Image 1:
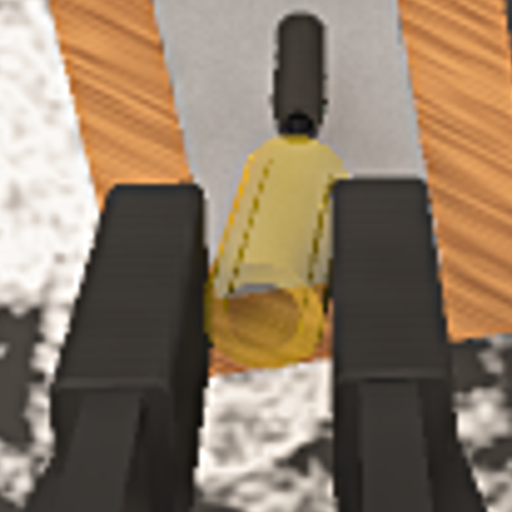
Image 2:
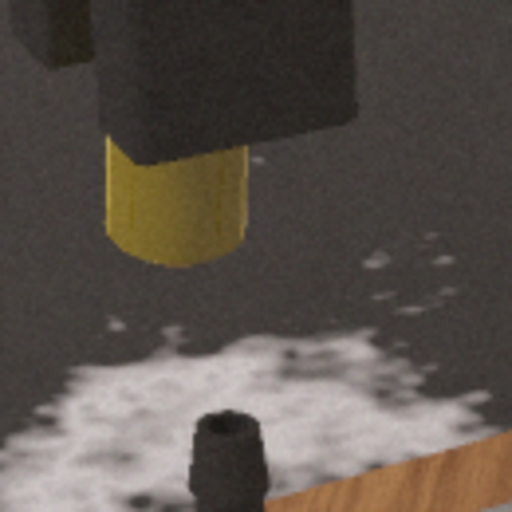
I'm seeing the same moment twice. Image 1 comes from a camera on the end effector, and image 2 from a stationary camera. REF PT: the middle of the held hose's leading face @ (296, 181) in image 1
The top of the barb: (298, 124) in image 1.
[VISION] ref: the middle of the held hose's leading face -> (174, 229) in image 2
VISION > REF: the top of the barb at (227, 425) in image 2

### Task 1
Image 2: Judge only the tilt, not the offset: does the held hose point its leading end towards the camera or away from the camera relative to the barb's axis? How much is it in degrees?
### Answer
away, 7 deg
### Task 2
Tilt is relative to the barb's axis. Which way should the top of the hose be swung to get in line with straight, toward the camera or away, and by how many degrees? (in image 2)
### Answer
Away from the camera, 7°
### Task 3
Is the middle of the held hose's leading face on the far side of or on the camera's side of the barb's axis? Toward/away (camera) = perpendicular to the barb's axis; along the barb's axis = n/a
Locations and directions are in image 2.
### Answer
camera's side
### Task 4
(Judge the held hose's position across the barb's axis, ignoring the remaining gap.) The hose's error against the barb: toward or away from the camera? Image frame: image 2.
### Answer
Toward
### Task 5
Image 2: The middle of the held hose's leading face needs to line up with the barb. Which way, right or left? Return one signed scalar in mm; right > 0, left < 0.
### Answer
4.6
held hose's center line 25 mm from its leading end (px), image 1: (262, 314)
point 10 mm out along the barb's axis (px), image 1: (297, 163)
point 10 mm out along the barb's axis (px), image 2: (225, 333)
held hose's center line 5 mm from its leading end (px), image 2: (176, 185)
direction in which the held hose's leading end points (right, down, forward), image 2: [0.01, 0.89, 0.45]
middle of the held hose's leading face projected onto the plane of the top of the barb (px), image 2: (180, 433)
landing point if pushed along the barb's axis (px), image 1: (299, 94)
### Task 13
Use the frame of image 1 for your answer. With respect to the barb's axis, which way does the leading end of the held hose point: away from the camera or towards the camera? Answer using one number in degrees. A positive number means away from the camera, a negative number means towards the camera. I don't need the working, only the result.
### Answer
-1
